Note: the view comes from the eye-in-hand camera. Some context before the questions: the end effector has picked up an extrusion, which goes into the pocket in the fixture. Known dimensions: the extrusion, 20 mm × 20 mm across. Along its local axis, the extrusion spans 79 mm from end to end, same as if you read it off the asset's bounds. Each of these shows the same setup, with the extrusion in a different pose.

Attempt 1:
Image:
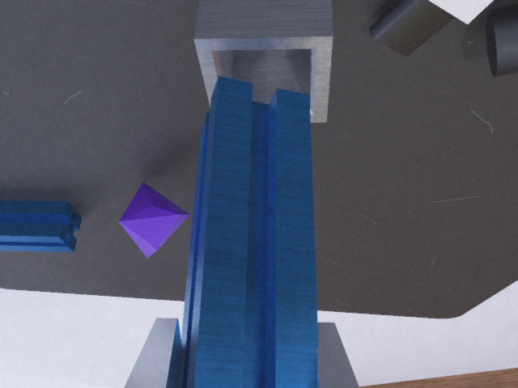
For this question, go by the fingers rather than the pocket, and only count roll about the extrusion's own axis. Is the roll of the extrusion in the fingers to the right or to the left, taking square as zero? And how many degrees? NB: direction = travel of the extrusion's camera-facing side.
14.8° right
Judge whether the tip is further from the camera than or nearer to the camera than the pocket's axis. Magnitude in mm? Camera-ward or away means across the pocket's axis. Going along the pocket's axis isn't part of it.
4.0 mm nearer
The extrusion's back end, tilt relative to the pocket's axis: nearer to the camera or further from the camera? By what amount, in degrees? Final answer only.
0.1° nearer
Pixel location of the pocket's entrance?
(266, 84)
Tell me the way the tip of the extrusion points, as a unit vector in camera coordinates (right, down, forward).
[0.02, -0.87, 0.49]

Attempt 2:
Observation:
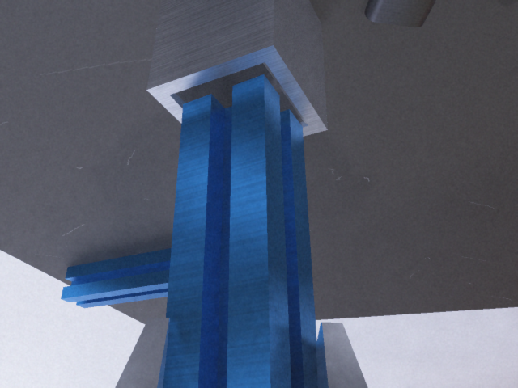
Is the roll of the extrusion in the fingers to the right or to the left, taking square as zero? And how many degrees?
28.8° left
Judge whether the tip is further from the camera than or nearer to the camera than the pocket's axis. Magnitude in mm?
0.2 mm nearer
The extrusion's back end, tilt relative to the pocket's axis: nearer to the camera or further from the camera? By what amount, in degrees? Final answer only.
1.0° nearer
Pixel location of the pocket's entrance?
(241, 110)
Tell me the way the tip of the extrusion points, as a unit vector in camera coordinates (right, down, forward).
[-0.01, -0.87, 0.50]

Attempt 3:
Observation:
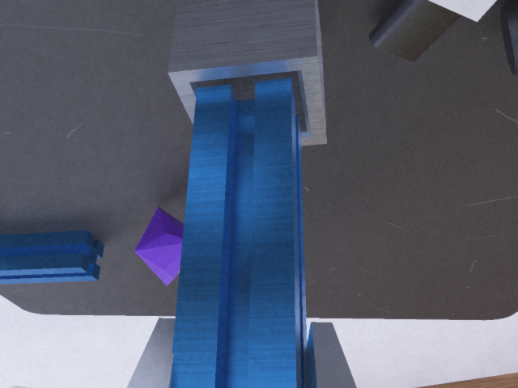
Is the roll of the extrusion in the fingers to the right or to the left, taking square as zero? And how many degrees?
11.5° left
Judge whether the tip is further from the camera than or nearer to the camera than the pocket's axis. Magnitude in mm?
0.1 mm nearer
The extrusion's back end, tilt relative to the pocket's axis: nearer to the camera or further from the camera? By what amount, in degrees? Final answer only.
0.4° further
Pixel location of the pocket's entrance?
(254, 111)
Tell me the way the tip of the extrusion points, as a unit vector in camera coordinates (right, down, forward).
[0.02, -0.88, 0.47]

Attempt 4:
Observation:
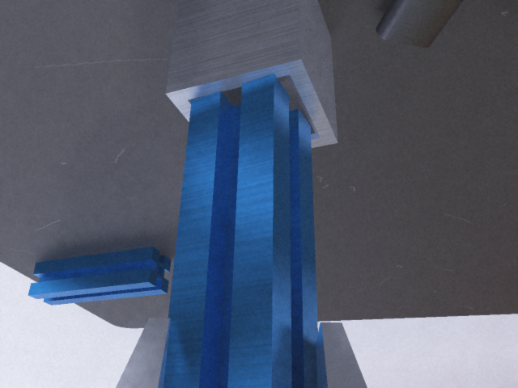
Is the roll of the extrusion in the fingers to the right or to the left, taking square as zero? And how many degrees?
28.1° left
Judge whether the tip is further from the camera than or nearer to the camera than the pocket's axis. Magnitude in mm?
2.4 mm nearer
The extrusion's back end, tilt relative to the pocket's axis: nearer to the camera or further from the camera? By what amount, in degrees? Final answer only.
0.0°
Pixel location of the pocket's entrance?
(257, 119)
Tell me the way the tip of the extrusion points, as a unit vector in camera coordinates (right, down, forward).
[0.02, -0.87, 0.49]

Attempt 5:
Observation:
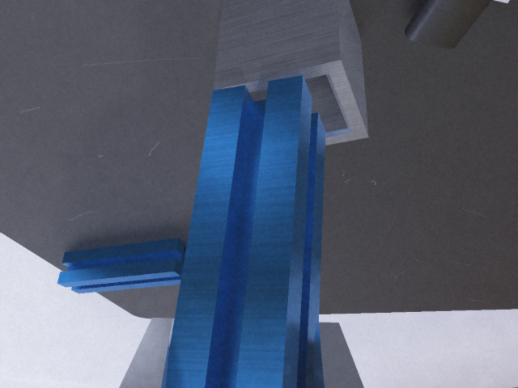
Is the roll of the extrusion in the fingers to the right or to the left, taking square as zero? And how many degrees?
21.1° left
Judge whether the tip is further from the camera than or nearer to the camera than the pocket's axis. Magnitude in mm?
11.1 mm nearer
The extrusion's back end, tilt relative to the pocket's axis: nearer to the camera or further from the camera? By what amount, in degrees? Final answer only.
1.0° further
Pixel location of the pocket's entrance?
(295, 115)
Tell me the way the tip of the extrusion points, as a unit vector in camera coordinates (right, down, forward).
[0.09, -0.88, 0.46]

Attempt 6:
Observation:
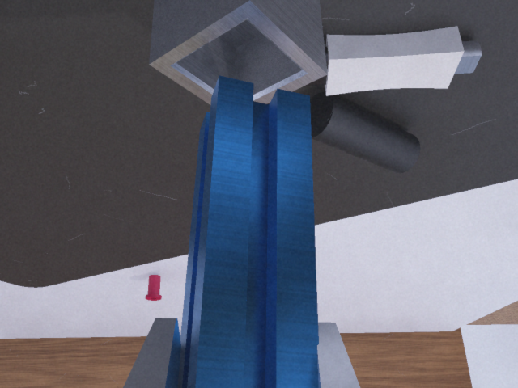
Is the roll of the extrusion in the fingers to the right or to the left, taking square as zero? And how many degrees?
15.8° right
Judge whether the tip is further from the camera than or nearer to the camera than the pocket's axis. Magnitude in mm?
1.6 mm nearer
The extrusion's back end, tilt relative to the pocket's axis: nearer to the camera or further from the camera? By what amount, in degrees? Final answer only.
3.1° nearer
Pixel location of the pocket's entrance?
(240, 69)
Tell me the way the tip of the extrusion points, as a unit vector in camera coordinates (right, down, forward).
[0.02, -0.87, 0.49]

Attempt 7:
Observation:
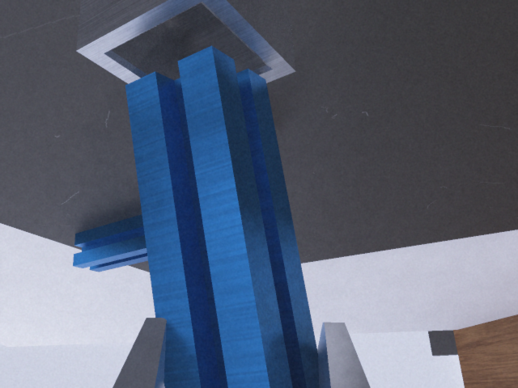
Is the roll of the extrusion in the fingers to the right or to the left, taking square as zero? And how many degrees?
29.9° left
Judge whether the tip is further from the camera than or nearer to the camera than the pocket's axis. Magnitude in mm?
1.5 mm further
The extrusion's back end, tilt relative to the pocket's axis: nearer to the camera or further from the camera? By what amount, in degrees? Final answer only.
9.3° further
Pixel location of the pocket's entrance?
(191, 61)
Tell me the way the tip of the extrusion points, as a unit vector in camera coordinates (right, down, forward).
[-0.17, -0.96, 0.20]

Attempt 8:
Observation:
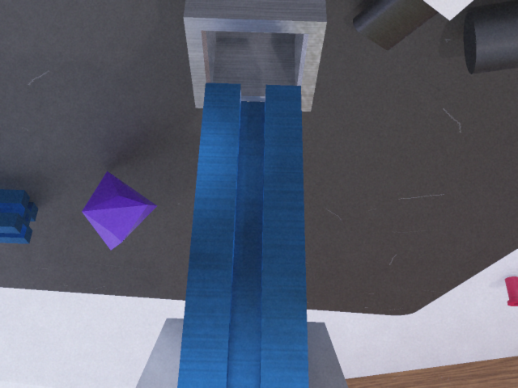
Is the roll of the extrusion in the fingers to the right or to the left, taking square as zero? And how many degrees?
0.0°
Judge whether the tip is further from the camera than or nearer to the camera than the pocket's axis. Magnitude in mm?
0.0 mm
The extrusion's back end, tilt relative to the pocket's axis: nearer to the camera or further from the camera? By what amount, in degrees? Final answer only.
0.0°
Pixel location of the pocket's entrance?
(254, 69)
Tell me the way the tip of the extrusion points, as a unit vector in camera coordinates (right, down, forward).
[0.02, -0.87, 0.49]
